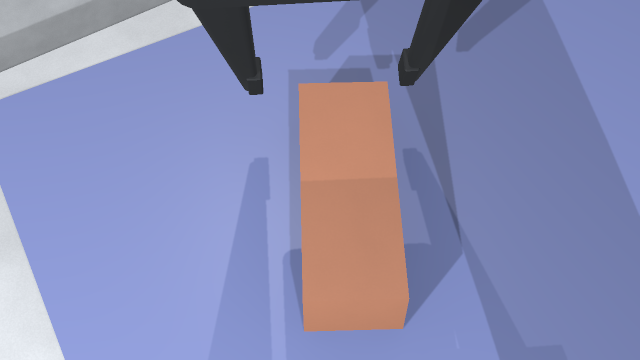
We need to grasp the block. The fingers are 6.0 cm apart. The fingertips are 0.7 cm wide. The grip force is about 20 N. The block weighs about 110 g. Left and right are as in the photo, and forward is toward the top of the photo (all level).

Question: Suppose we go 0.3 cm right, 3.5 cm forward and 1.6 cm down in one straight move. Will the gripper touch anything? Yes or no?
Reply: No
